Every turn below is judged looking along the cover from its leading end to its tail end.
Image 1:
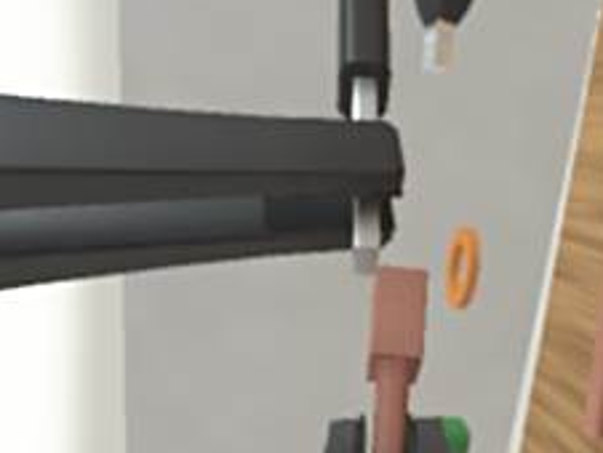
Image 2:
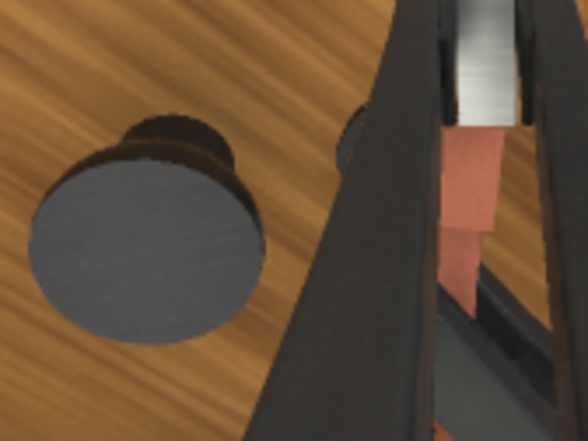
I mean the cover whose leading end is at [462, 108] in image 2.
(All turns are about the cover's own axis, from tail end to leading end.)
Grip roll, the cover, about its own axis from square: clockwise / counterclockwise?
Counterclockwise
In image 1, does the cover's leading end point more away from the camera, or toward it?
Away
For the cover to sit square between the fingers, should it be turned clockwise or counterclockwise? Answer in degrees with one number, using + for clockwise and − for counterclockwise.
4.9
